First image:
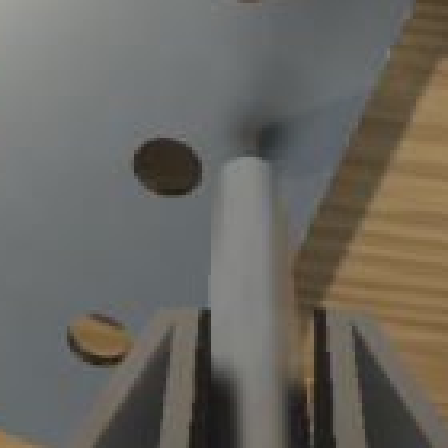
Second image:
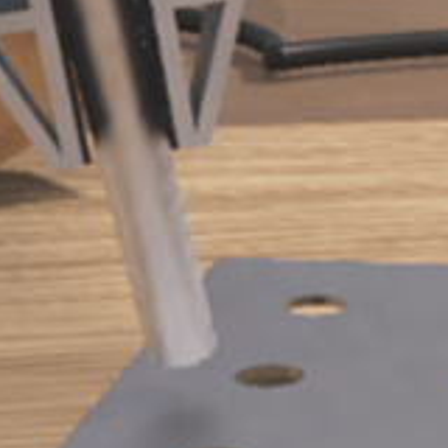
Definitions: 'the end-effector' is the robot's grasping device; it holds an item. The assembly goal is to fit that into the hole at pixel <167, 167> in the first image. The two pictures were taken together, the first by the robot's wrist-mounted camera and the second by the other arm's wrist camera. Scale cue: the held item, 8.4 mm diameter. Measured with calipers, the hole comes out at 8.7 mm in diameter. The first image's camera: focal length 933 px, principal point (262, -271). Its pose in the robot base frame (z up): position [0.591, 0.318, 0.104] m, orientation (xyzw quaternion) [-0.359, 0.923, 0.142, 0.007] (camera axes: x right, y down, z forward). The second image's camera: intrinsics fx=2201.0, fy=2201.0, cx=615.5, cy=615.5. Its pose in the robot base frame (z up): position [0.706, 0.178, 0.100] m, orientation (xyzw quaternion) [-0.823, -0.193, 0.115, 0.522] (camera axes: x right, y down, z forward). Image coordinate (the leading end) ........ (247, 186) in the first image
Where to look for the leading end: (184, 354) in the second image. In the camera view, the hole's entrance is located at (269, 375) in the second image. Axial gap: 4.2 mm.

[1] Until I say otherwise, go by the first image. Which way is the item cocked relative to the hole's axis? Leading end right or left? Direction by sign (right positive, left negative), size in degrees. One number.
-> -7

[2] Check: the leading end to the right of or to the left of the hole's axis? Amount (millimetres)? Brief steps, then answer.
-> Leading end at (247, 186), hole at (167, 167)
Gap along the axis ≈ 4.2 mm
Pushed straight in, it lands at (251, 161)
Its miss has a component of 80.2 px right
Scale that way ≈ 8.2 px/mm
Offset = 80.2 / 8.2 = 9.8 mm
So: right, 9.8 mm

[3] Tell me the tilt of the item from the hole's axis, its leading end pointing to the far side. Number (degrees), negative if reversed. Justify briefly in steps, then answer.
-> Leading end at (247, 186)
30 mm back along its center line: (258, 401)
If it were straight, that would be at (201, 439)
The difference has a component of 44.1 px to the near side
At about 8.88 px/mm, that's 44.1 / 8.88 = 5.0 mm
Its tail end leans asin(5.0 / 30) = 10° that way, so its leading end points to the far side
So: 10

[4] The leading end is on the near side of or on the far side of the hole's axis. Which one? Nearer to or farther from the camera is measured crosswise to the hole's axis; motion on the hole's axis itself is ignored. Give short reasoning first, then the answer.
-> The first image: leading end at (247, 186), hole at (167, 167)
The second image: leading end at (184, 354), hole at (269, 375)
Let g be the gap along the axis, d the offset away from the first image's camera, and s the offset to the right in the first image
s ≈ 9.8 mm
In the first image it looks -0.6 mm out along the axis: 0.67 g + 0.75 d - 0.04 s = -0.6
In the second image it looks 3.0 mm out along the axis: 0.95 g + 0.32 d + 0.03 s = 3.0
Solving: g = 4.2 mm, d = -4.0 mm
So: near side
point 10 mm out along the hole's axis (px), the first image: (148, 230)
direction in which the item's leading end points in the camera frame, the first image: [-0.05, -0.13, 0.99]
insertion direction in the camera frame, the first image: [0.11, -0.26, 0.96]
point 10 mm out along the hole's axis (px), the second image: (264, 298)
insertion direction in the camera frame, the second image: [-0.01, 0.90, 0.43]
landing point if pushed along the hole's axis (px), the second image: (186, 387)
